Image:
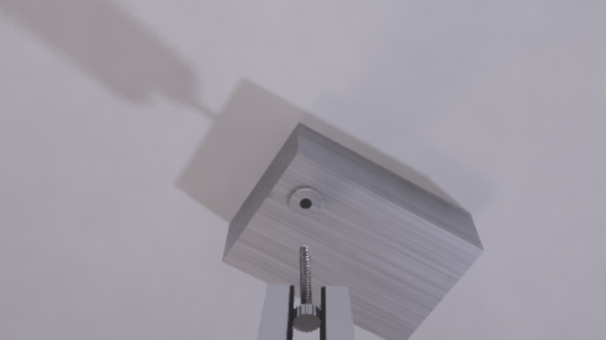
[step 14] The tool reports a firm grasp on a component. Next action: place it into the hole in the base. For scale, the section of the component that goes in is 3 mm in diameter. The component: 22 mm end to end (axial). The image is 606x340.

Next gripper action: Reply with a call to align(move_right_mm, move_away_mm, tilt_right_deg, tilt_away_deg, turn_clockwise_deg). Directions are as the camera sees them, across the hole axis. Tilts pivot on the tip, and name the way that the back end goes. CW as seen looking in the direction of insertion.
align(0.1, -7.3, -2, -8, 0)
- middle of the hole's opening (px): (305,203)
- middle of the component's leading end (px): (304,248)
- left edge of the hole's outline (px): (299,203)
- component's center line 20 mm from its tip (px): (306,314)
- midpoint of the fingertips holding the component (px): (307,304)
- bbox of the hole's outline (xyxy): [299, 198, 312, 208]
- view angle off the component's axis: 49 deg
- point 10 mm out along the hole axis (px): (305,227)

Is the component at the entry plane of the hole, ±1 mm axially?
no
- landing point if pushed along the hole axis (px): (305,224)
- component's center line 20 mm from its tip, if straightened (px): (303,305)
